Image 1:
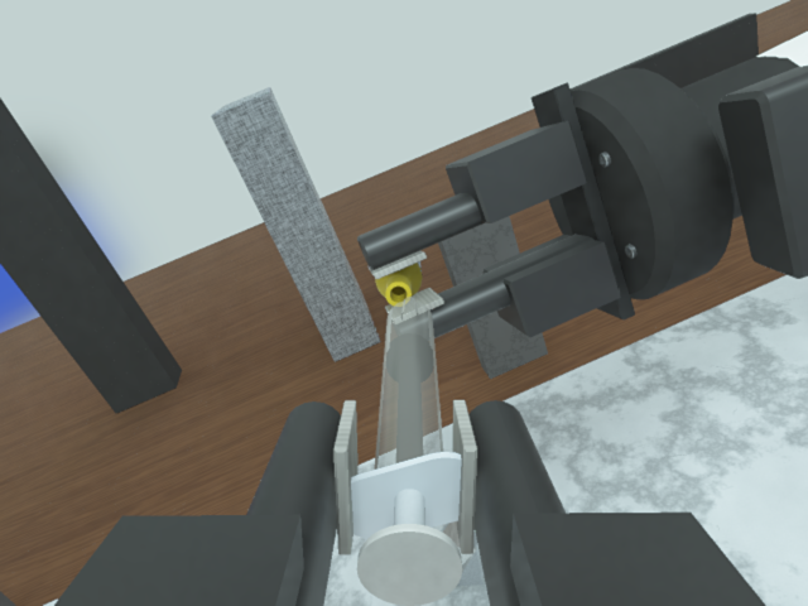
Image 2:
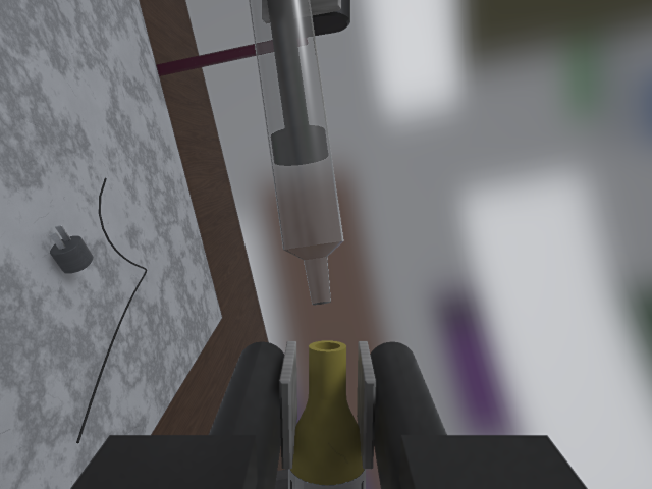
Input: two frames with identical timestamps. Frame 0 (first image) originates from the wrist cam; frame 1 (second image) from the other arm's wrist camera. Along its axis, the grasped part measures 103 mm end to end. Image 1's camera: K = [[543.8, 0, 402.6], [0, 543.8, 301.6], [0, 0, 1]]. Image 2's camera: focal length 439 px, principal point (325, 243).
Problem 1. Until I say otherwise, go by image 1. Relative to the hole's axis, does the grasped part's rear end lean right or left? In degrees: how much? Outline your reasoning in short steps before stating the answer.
Tip at (409, 302)
50 mm back along its center line: (409, 386)
If it were straight, that would be at (413, 357)
The difference has a component of 3.2 px left
At about 4.04 px/mm, that's 3.2 / 4.04 = 0.8 mm
Its rear end leans asin(0.8 / 50) = 1° that way, so its tip points right
=> Left, 1°
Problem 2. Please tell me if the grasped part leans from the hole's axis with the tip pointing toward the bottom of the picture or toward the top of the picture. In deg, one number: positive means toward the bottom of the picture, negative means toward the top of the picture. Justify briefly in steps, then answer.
Tip at (409, 302)
50 mm back along its center line: (409, 386)
If it were straight, that would be at (413, 357)
The difference has a component of 29.8 px toward the bottom of the picture
At about 3.75 px/mm, that's 29.8 / 3.75 = 7.9 mm
Its rear end leans asin(7.9 / 50) = 9° that way, so its tip points toward the top of the picture
=> -9
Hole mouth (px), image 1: (398, 294)
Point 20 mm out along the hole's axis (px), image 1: (398, 310)
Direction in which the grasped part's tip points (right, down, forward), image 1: [0.01, -0.42, 0.91]
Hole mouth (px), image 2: (327, 346)
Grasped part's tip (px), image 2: (321, 303)
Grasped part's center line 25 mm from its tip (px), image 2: (306, 196)
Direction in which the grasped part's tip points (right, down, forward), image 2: [0.14, 0.99, -0.02]
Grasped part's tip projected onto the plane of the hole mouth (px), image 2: (321, 350)
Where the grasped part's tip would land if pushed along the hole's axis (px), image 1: (409, 294)
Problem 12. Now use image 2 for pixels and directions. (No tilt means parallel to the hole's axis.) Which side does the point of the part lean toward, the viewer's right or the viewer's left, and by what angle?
The viewer's right, 8°
